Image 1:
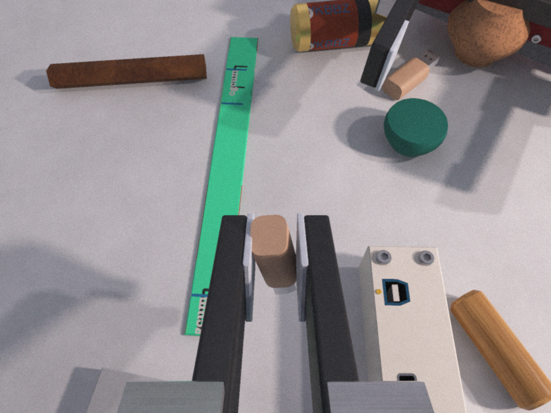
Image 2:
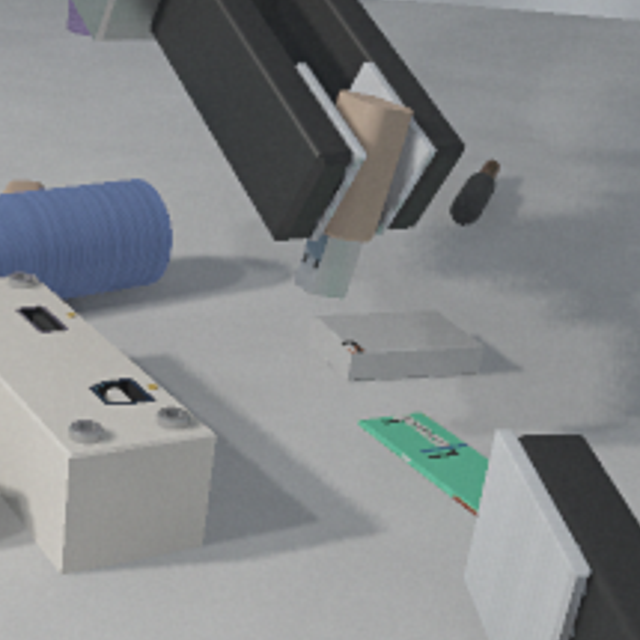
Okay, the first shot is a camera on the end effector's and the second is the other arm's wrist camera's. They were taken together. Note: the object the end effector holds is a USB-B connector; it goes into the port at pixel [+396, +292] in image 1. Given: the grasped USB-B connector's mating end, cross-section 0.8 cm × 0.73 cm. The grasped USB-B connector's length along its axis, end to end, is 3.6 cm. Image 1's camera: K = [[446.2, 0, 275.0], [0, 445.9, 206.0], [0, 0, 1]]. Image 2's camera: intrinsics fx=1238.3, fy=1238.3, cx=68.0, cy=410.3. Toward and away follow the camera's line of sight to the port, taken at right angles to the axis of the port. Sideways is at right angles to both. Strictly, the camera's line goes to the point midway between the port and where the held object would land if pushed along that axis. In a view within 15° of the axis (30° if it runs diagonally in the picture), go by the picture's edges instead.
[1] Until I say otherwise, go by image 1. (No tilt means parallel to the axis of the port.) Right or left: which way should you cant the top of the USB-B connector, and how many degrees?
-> Right, 8.8 degrees
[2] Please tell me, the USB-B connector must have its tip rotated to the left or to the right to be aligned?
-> To the left.
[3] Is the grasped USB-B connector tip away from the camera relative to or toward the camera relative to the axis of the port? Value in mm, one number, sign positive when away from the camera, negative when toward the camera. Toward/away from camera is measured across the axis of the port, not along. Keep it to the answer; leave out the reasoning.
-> -18.8
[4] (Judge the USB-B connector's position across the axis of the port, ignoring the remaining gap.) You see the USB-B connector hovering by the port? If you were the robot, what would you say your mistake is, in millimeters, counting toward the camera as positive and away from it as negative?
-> +18.8 mm
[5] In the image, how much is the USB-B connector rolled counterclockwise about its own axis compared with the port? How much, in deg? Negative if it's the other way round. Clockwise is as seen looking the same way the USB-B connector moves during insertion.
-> 0.9
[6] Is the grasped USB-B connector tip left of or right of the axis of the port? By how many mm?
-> left, 37.6 mm
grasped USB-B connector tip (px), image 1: (285,283)
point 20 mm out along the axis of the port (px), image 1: (410,272)
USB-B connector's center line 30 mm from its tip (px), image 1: (272,244)
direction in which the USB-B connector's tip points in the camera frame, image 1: [0.15, 0.52, 0.84]
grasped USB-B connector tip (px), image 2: (317,290)
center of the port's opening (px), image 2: (120,392)
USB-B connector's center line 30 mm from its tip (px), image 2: (365,135)
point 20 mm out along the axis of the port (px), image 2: (128,288)
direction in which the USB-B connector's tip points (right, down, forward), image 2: [-0.21, 0.89, 0.40]
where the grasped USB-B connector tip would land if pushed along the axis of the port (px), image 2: (306,360)
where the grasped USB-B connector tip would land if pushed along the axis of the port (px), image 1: (285,296)
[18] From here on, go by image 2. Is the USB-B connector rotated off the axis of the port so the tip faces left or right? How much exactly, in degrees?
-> left, 8.3 degrees
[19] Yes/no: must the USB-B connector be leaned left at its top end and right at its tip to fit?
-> yes
